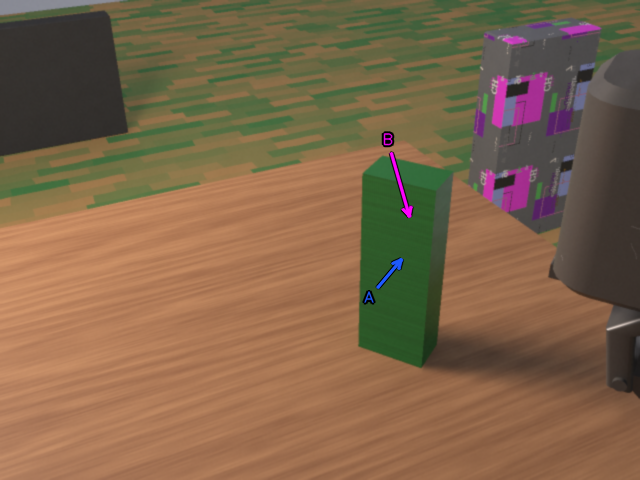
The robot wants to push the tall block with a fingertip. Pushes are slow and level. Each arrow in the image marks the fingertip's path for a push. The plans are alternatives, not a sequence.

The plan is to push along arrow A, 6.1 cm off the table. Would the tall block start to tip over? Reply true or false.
true

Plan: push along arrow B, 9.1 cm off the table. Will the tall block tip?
Yes
